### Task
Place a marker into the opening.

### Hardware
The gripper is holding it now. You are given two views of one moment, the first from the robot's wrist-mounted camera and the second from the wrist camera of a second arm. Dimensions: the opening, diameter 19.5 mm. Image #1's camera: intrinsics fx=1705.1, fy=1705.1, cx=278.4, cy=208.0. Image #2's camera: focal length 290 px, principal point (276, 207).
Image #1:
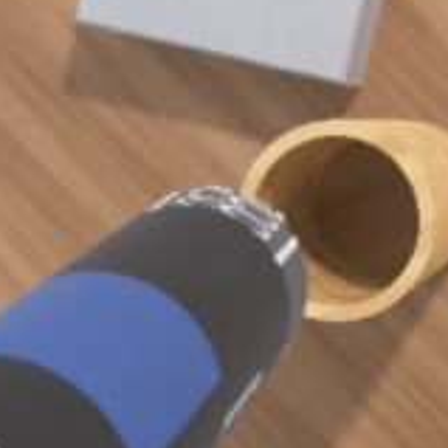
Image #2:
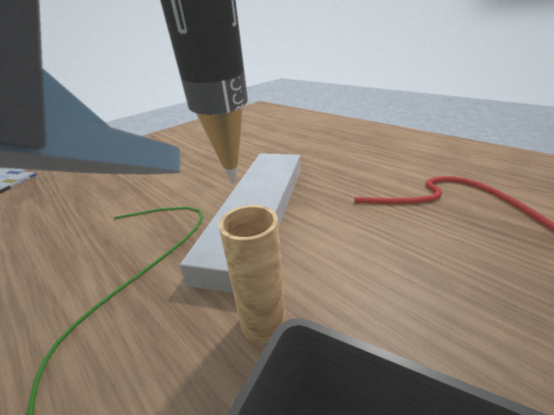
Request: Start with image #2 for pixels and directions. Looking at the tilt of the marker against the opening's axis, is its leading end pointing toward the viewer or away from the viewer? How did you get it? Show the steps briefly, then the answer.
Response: Leading end at (233, 182)
30 mm back along its center line: (217, 98)
If it were straight, that would be at (218, 94)
The difference has a component of 3.0 px toward the viewer
At about 0.72 px/mm, that's 3.0 / 0.72 = 4.2 mm
Its rear end leans asin(4.2 / 30) = 8° that way, so its leading end points away from the viewer
Answer: Away
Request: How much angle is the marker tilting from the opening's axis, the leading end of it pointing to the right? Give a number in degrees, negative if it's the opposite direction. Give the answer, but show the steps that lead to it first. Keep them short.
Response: Leading end at (233, 182)
30 mm back along its center line: (217, 98)
If it were straight, that would be at (218, 94)
The difference has a component of 1.6 px to the left
At about 3.43 px/mm, that's 1.6 / 3.43 = 0.5 mm
Its rear end leans asin(0.5 / 30) = 1° that way, so its leading end points to the right
Answer: 1
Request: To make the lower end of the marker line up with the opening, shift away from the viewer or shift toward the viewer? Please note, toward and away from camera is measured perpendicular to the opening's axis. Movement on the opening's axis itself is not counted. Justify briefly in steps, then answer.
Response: Leading end at (233, 182), opening at (248, 220)
Gap along the axis ≈ 16.4 mm
Pushed straight in, it lands at (239, 219)
Its miss has a component of 2.4 px away from the viewer
Scale that way ≈ 1.48 px/mm
Offset = 2.4 / 1.48 = 1.6 mm
Answer: Toward
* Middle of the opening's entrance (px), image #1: (334, 221)
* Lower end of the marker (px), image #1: (275, 219)
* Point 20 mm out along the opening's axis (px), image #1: (300, 232)
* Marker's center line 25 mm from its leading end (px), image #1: (221, 273)
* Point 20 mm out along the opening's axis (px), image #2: (241, 174)
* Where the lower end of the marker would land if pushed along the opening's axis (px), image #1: (305, 211)
